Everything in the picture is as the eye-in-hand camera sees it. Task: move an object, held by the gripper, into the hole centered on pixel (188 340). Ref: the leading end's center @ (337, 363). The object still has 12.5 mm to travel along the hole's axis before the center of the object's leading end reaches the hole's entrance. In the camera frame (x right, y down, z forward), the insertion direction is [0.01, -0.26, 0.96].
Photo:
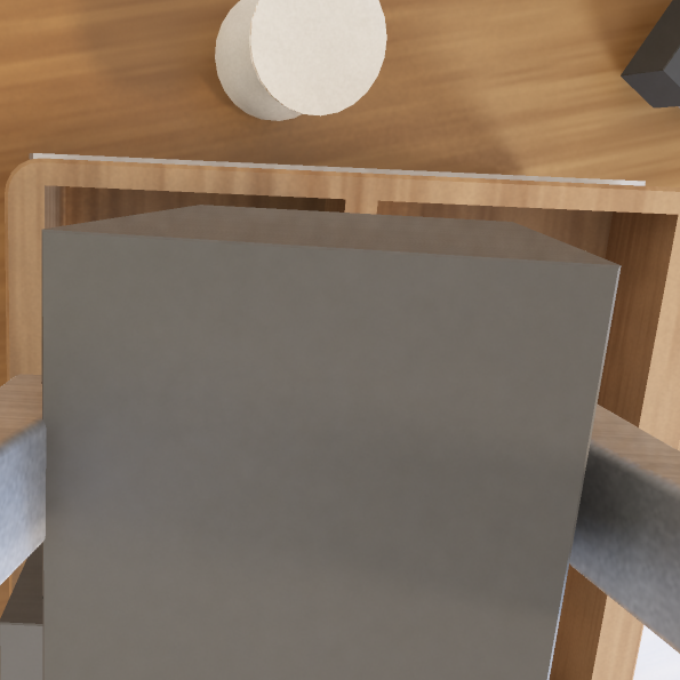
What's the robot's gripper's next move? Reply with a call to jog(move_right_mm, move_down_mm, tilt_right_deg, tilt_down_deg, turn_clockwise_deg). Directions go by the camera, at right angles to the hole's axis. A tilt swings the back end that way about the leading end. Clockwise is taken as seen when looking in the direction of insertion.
jog(-28.5, -1.9, 12, 0, 0)
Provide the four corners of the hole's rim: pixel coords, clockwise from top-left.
(44, 185), (345, 199), (320, 482), (44, 470)
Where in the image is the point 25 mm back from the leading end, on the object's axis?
(327, 394)
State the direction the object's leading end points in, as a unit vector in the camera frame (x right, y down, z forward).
[0.22, -0.25, 0.94]
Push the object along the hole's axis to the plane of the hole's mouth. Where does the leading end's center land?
(328, 350)
